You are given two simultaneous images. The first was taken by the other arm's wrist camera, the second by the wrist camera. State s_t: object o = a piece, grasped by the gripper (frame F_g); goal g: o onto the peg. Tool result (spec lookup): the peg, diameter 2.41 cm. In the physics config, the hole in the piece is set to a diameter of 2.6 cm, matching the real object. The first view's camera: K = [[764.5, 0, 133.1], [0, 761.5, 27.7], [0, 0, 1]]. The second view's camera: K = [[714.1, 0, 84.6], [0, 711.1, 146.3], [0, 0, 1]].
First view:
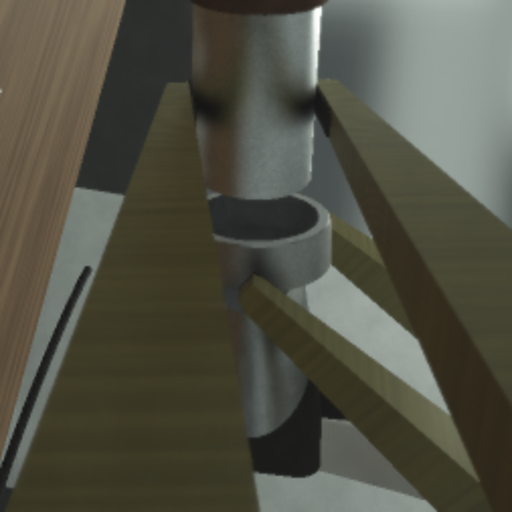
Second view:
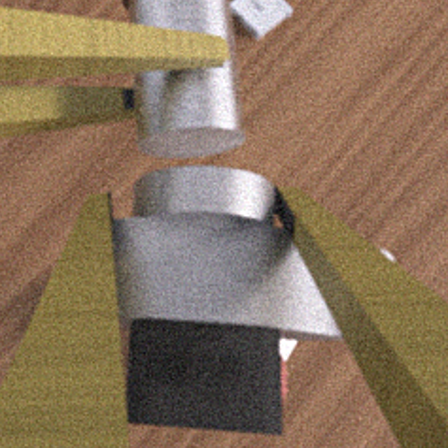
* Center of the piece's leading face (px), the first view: (255, 214)
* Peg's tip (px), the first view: (250, 170)
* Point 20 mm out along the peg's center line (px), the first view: (247, 255)
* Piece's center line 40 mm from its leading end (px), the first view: (261, 387)
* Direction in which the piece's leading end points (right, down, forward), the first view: [-0.06, -0.99, -0.16]
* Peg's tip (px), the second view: (190, 143)
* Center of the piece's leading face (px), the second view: (202, 188)
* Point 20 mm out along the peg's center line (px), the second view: (198, 231)
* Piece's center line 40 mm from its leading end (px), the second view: (199, 378)
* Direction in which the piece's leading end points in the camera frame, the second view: [0.07, -0.93, 0.35]
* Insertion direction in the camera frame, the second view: [-0.04, -0.96, 0.29]
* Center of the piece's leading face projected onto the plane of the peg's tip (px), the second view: (198, 141)
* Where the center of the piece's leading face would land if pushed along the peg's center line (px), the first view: (257, 167)
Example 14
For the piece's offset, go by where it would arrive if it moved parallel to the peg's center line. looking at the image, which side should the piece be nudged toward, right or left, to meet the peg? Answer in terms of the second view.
left
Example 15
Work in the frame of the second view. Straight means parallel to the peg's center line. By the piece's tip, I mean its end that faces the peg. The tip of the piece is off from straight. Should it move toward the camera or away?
toward
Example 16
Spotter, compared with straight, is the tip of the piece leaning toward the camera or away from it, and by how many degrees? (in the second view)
Away from the camera, 5.1°
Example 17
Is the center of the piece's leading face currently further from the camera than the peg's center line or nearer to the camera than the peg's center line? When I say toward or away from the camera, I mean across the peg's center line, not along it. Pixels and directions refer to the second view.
Nearer
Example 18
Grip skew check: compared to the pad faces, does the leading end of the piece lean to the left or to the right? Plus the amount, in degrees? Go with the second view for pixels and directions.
Right, 5.9 deg
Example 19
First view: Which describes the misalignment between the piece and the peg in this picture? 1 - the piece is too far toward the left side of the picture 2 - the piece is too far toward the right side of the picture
2
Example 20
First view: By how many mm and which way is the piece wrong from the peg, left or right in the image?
1 mm right
